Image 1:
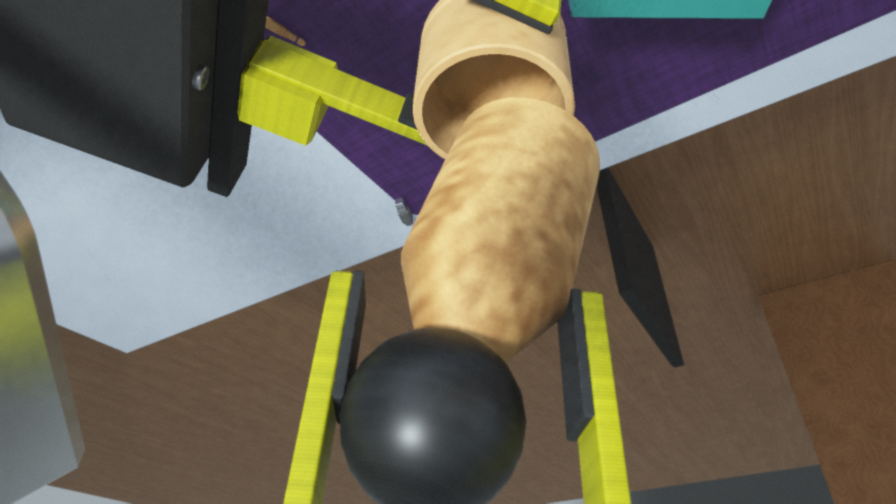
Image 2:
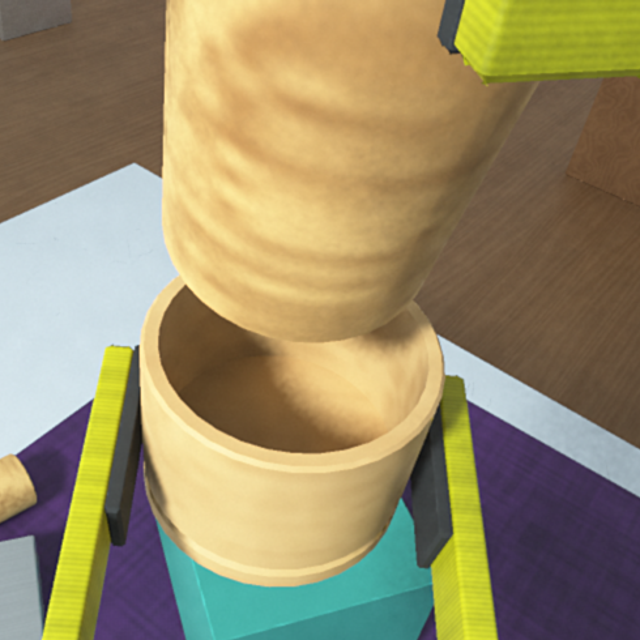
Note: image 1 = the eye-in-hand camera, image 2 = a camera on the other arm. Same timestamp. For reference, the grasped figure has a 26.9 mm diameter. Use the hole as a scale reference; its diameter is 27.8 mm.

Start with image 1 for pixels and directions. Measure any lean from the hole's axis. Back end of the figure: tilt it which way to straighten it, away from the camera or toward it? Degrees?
Away from the camera, 4.2°
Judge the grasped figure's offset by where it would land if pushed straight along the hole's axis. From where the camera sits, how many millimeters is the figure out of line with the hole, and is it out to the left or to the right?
6 mm, to the right
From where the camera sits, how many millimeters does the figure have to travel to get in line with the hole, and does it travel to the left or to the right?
6 mm, to the left
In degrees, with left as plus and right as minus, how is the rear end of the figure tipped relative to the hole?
+14.9°
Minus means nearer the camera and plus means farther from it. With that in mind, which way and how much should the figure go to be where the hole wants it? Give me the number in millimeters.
-2 mm
